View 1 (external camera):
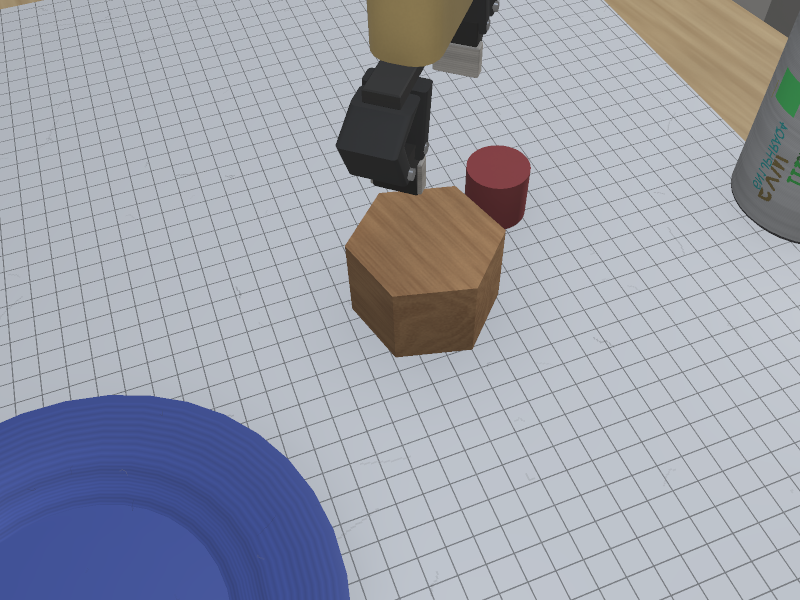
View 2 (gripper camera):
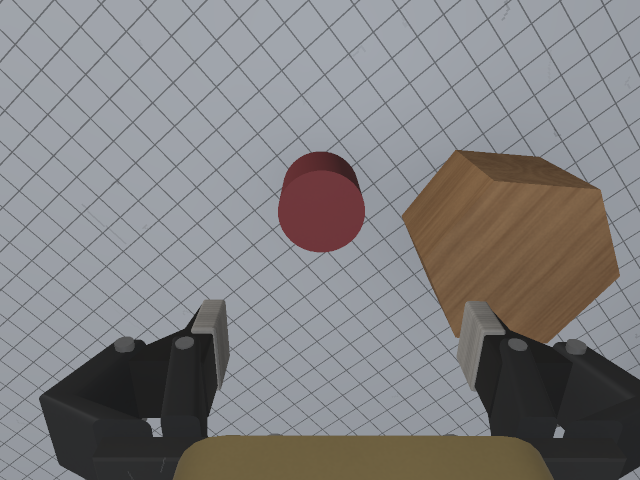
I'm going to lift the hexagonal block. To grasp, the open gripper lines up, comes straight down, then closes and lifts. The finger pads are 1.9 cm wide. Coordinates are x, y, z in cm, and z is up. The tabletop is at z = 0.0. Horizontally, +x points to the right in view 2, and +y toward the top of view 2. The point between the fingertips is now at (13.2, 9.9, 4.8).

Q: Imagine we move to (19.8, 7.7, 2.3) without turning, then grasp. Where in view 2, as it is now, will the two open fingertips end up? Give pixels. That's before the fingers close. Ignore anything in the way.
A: (420, 337) and (607, 338)

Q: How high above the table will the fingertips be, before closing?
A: 2.3 cm

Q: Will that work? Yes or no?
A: No

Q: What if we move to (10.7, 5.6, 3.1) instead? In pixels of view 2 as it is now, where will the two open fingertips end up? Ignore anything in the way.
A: (180, 396) and (369, 397)

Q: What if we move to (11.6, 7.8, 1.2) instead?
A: (208, 319) and (388, 320)
